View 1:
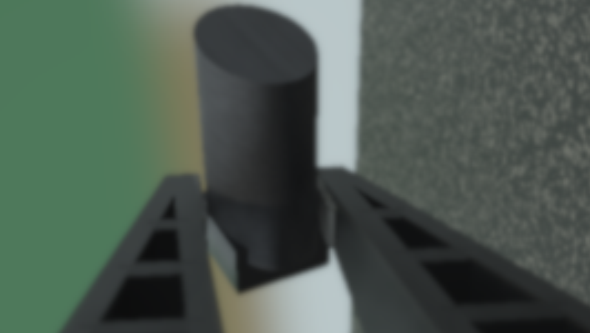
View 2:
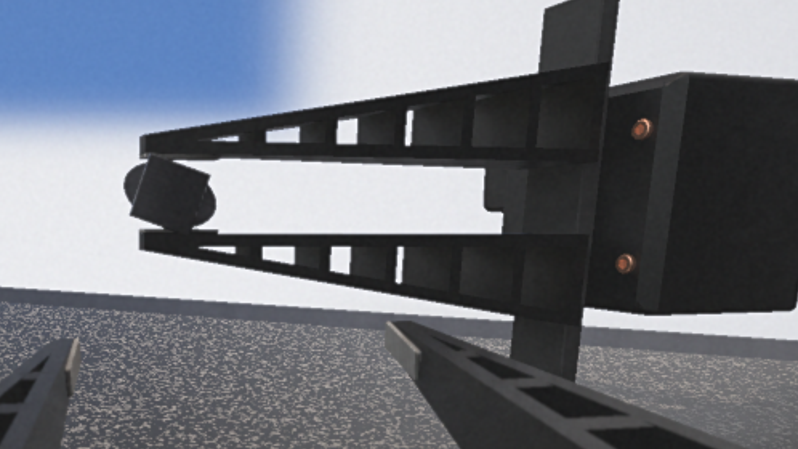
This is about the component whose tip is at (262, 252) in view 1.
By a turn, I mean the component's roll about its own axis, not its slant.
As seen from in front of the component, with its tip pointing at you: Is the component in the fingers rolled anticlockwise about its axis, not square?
no
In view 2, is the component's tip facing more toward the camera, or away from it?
toward
